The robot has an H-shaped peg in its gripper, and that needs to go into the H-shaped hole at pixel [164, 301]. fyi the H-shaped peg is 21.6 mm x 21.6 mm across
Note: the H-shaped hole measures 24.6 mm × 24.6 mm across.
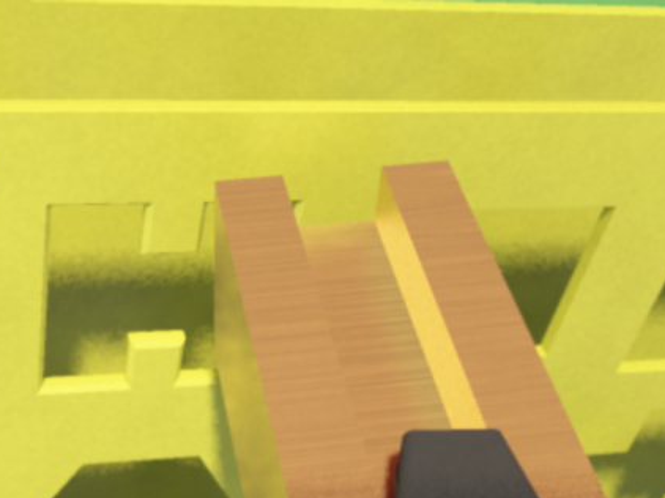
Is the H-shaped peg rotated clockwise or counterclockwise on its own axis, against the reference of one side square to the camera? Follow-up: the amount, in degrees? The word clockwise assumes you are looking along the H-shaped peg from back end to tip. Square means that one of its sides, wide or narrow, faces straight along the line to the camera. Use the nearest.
clockwise, 16.9°
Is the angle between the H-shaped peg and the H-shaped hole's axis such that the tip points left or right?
right
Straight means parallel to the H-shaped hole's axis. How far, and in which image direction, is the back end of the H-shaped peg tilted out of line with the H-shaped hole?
4.1° to the left
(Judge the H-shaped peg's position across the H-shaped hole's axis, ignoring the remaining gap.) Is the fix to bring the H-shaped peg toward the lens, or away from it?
Away from the lens, 4.5 mm.
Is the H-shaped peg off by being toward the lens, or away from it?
Toward the lens, 4.5 mm.
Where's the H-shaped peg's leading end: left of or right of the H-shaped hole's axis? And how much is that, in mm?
right, 16.5 mm
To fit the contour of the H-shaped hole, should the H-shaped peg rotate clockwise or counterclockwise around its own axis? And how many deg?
clockwise, 8.2°
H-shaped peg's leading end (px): (324, 261)
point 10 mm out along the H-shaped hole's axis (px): (183, 368)
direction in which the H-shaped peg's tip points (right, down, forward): [-0.14, -0.72, 0.68]
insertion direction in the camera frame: [-0.21, -0.71, 0.68]
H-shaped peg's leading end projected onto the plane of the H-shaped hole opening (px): (305, 217)
